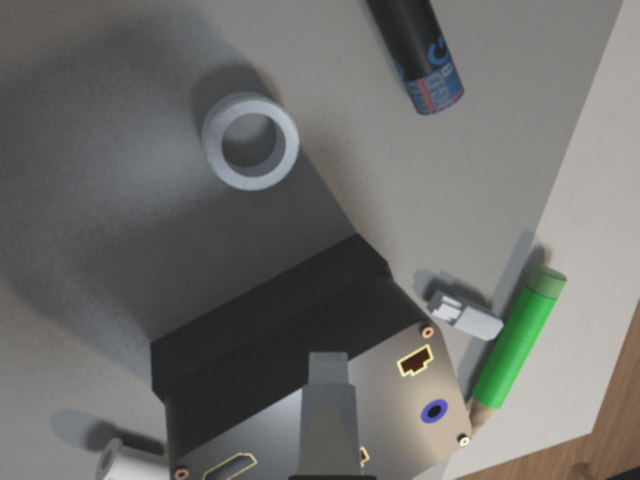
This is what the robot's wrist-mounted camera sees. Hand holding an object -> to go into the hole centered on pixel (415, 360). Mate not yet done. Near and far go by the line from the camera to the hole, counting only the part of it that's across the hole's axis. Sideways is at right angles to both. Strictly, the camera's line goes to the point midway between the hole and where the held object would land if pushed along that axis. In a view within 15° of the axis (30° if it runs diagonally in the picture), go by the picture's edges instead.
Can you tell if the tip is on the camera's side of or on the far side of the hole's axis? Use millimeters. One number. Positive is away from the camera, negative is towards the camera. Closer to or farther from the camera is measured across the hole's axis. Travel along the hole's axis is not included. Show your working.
Tip at (328, 359), hole at (415, 360)
Gap along the axis ≈ 6.5 mm
Pushed straight in, it lands at (321, 346)
Its miss has a component of 65.1 px towards the camera
Scale that way ≈ 2.08 px/mm
Offset = 65.1 / 2.08 = 31.3 mm
Answer: -31.3
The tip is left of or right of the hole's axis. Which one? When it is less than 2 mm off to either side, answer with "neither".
left
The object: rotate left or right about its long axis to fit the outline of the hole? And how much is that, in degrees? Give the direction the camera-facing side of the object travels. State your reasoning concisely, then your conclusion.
Across its tip, its midline runs from (309, 359) to (346, 359)
Matched to the hole, that would run from (310, 364) to (345, 354)
So it's rolled about 20° right
Answer: left, 20°
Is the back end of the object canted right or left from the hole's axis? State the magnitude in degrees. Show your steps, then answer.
Tip at (328, 359)
10 mm back along its center line: (328, 384)
If it were straight, that would be at (339, 380)
The difference has a component of 11.7 px left
At about 3.41 px/mm, that's 11.7 / 3.41 = 3.4 mm
Its back end leans asin(3.4 / 10) = 20° that way, so its tip points right
Answer: left, 20°
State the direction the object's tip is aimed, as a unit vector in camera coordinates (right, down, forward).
[0.00, -0.53, 0.85]
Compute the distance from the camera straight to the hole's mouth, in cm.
17.9 cm
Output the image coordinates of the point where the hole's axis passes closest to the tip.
(424, 372)
